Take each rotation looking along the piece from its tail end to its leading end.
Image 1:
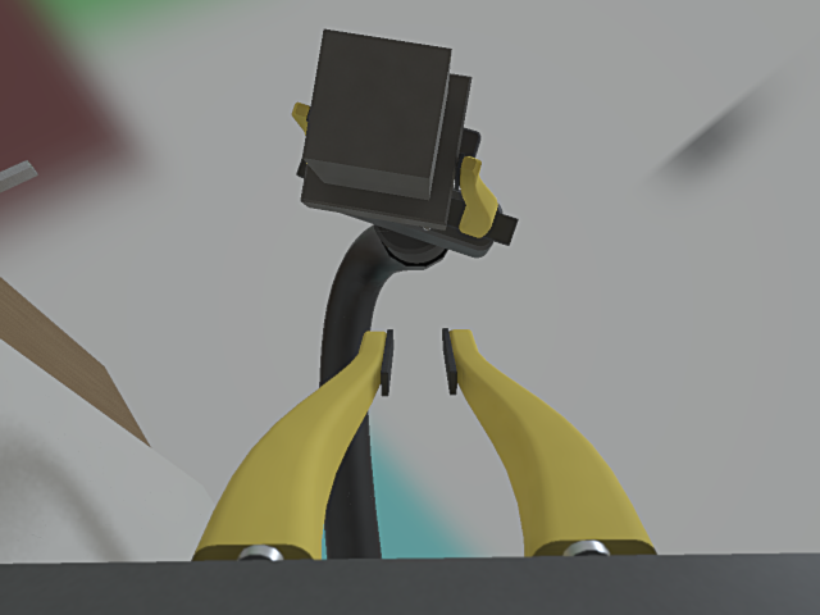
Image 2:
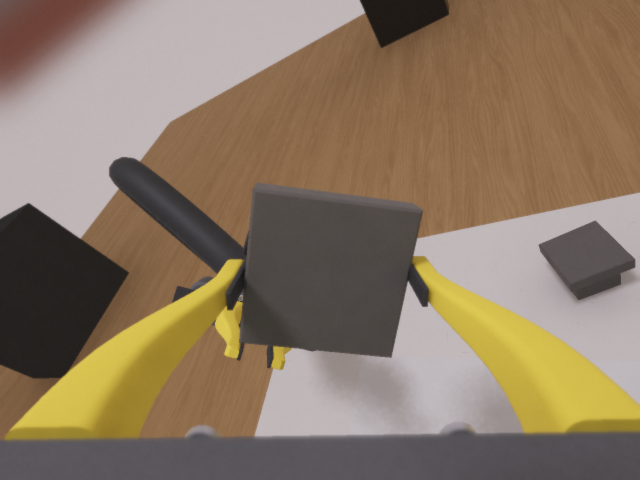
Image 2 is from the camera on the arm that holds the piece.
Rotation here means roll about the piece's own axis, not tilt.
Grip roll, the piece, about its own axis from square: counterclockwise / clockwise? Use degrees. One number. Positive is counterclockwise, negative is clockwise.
-9
